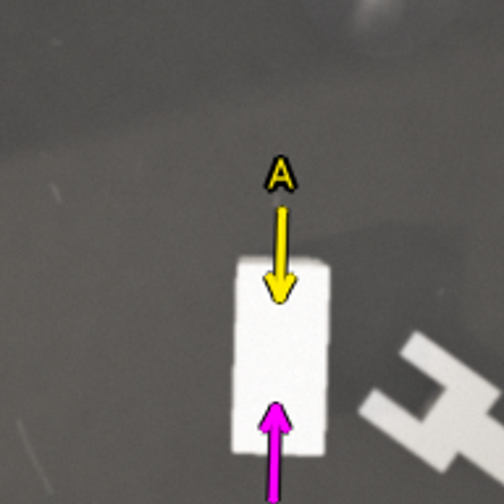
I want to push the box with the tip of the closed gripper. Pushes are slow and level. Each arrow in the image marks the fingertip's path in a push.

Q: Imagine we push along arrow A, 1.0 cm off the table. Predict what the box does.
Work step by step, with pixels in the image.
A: The push goes from (282, 210) to (279, 298).
In the image, it goes mostly down.
The center of mass is at (278, 348). Projected to the push's height, it's at (277, 343).
The push's line passes through the center of mass.
Pushing down, through the center of mass, slides it with almost no turn.
Answer: It slides along with almost no turn.
